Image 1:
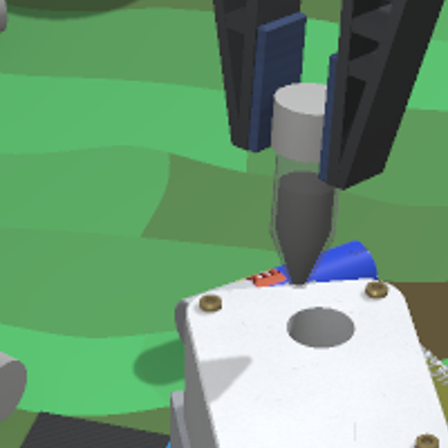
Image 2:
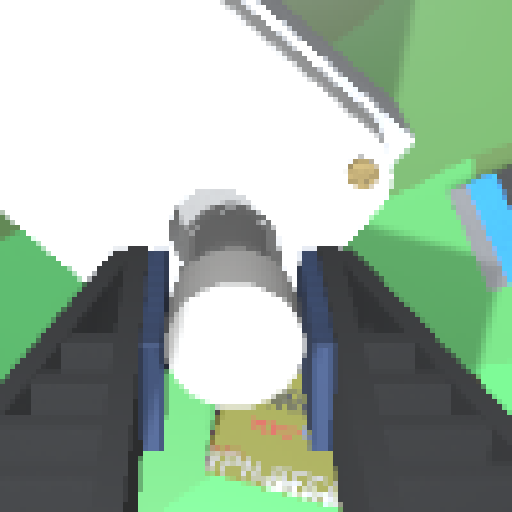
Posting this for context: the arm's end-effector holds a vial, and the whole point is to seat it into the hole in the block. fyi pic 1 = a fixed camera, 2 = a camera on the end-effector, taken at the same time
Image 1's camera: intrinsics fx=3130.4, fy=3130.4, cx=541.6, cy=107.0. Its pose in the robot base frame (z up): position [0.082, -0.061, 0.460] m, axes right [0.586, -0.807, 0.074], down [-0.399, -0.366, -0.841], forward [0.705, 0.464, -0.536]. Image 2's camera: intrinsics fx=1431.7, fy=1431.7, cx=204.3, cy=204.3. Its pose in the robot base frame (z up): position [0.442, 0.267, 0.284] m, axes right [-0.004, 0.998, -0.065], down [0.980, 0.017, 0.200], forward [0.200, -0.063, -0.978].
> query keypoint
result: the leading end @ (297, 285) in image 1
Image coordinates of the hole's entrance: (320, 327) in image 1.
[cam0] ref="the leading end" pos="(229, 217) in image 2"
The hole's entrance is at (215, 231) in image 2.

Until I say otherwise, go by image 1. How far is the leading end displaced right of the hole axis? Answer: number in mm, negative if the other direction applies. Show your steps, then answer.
Leading end at (297, 285), hole at (320, 327)
Gap along the axis ≈ 11.9 mm
Pushed straight in, it lands at (295, 333)
Its miss has a component of 24.3 px left
Scale that way ≈ 4.91 px/mm
Offset = 24.3 / 4.91 = 4.9 mm
Answer: -4.9

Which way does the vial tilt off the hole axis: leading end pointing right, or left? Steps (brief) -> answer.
Leading end at (297, 285)
30 mm back along its center line: (310, 150)
If it were straight, that would be at (302, 162)
The difference has a component of 6.9 px right
At about 5.08 px/mm, that's 6.9 / 5.08 = 1.4 mm
Its rear end leans asin(1.4 / 30) = 3° that way, so its leading end points left
Answer: Left

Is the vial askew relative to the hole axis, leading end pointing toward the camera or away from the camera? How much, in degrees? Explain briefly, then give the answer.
If it were straight, the vial would be seen about 54° from end-on
It's seen about 63° from end-on
Its rear end leans 63 - 54 = 9° away from the camera, so its leading end points toward the camera
Answer: Toward, 9°

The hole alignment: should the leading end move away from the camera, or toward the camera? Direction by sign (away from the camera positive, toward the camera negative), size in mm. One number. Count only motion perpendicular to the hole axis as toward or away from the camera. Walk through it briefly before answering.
Image 1: leading end at (297, 285), hole at (320, 327)
Image 2: leading end at (229, 217), hole at (215, 231)
Let g be the gap along the axis, d the offset away from image 1's camera, and s the offset to the right in image 1
s ≈ -5.0 mm
In image 1 it looks 8.2 mm out along the axis: 0.8 g + 0.6 d = 8.2
In image 2 it looks 1.3 mm across the axis (right is positive): 0.79 d - 0.61 s = 1.3
Solving: g = 11.9 mm, d = -2.2 mm
Answer: 2.2

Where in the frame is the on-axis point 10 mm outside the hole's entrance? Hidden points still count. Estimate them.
(322, 287)

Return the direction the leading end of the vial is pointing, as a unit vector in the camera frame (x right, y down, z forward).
[-0.11, 0.91, 0.39]

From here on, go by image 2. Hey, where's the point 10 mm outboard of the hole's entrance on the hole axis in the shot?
(211, 246)

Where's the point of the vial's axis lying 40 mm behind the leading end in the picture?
(234, 342)

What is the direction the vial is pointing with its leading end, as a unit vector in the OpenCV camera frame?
[0.00, -0.35, 0.94]

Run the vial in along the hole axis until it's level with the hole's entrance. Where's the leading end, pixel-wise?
(233, 200)
